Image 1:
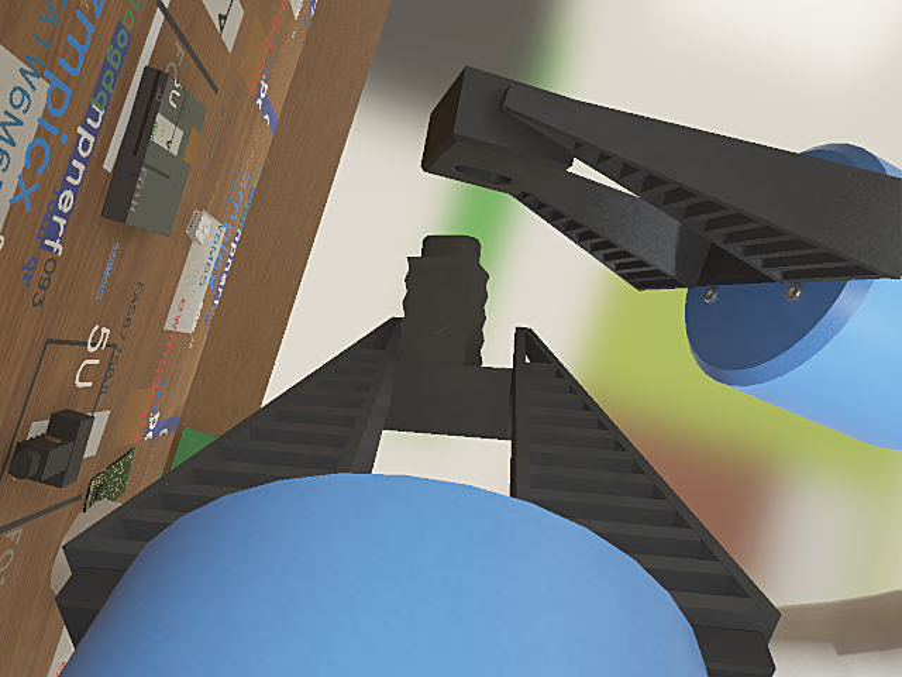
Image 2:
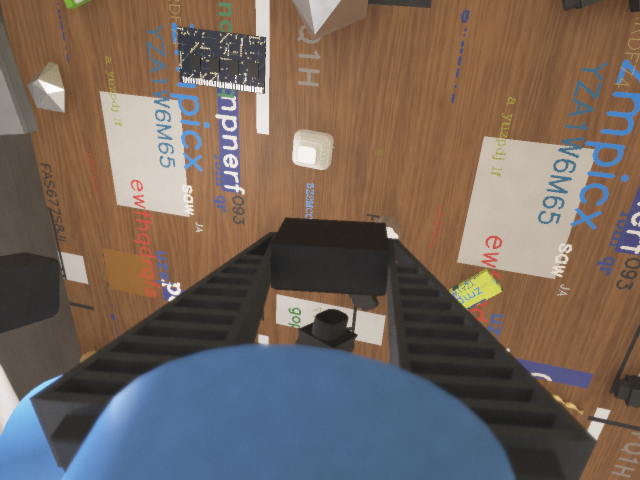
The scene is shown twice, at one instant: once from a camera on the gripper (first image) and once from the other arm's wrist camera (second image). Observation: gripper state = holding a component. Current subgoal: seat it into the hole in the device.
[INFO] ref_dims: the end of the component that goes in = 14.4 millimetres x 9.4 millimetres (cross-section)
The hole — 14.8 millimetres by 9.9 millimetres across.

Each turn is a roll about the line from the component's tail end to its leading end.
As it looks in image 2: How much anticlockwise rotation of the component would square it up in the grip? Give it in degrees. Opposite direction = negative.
13.6
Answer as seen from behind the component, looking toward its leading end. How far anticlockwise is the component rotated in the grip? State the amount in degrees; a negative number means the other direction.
13.6
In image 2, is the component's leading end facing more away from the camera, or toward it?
Toward
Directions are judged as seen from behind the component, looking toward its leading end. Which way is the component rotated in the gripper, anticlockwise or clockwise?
Anticlockwise
